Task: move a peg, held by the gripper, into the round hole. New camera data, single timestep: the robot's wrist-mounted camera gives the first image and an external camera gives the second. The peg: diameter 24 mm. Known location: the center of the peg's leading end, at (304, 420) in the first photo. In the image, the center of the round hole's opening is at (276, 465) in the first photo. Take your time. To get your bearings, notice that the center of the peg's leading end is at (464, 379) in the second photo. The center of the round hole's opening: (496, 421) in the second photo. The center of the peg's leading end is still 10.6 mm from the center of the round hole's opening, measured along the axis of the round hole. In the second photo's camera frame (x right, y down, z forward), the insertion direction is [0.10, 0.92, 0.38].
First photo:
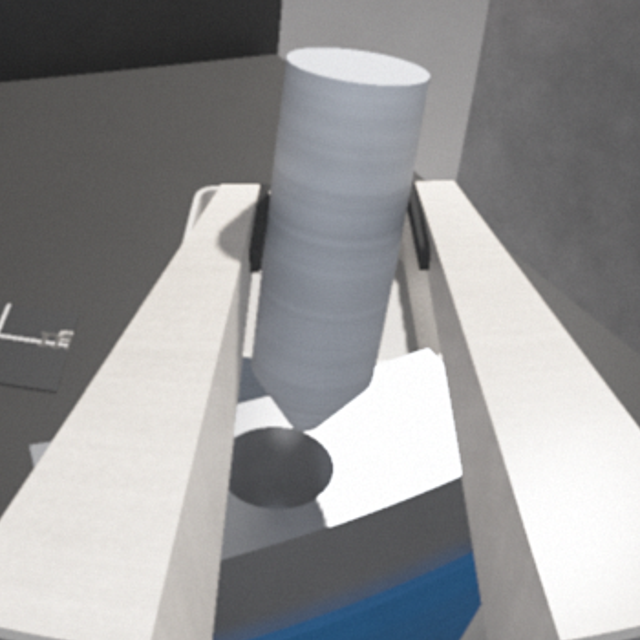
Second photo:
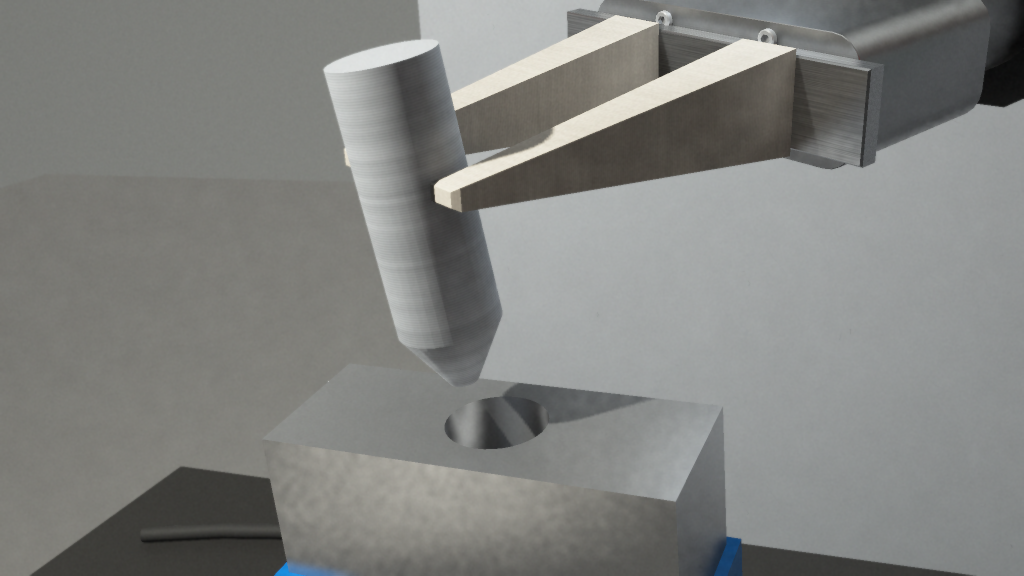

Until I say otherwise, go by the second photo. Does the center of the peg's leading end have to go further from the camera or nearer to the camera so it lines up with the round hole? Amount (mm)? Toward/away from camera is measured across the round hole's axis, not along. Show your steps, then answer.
The second photo: tip at (464, 379), round hole at (496, 421)
The first photo: tip at (304, 420), round hole at (276, 465)
Let g be the gap along the axis, d the offset away from the second photo's camera, and s the offset to the right in the second photo
s ≈ -6.1 mm
In the second photo it looks 10.3 mm out along the axis: 0.87 g + 0.49 d + 0.01 s = 10.3
In the first photo it looks 9.7 mm out along the axis: 0.66 g - 0.46 d - 0.6 s = 9.7
Solving: g = 10.7 mm, d = 2.2 mm
Answer: nearer, 2.2 mm
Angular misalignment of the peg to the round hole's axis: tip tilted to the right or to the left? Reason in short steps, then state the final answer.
Tip at (464, 379)
50 mm back along its center line: (411, 173)
If it were straight, that would be at (438, 168)
The difference has a component of 27.6 px to the left
At about 4.74 px/mm, that's 27.6 / 4.74 = 5.8 mm
Its tail end leans asin(5.8 / 50) = 7° that way, so its tip points to the right
Answer: right
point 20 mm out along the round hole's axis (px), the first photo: (277, 400)
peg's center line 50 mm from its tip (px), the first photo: (338, 204)
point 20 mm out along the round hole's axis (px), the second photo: (487, 343)
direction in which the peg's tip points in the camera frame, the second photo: [0.21, 0.90, 0.37]
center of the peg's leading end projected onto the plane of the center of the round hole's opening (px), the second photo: (469, 420)
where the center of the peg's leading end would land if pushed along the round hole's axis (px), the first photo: (302, 454)
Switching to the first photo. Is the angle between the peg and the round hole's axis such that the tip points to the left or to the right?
left
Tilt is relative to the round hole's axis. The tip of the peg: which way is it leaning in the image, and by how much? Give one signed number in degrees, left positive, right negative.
4°
